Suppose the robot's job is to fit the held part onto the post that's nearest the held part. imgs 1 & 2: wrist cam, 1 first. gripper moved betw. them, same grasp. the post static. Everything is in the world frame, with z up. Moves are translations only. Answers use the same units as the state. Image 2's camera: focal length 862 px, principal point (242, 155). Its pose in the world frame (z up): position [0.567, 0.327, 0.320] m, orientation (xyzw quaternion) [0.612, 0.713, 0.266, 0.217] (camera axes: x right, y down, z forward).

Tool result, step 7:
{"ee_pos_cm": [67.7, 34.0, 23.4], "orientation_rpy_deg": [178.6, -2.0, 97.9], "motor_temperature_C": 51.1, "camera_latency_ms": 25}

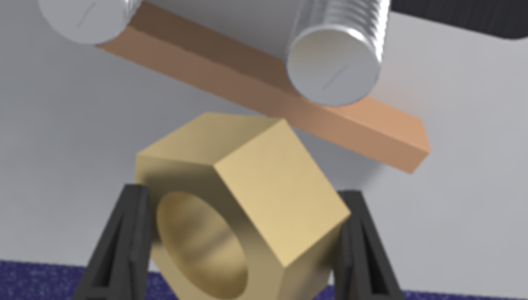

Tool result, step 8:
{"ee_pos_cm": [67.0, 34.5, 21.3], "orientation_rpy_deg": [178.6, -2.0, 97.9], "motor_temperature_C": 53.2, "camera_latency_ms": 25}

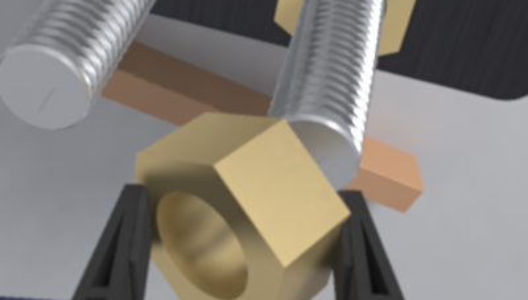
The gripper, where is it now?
[67.0, 34.5, 21.3]
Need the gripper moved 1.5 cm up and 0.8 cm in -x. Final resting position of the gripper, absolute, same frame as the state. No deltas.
[66.2, 34.5, 22.8]
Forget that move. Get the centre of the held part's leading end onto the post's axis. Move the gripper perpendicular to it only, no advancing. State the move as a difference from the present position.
[0.1, 0.5, 0.1]
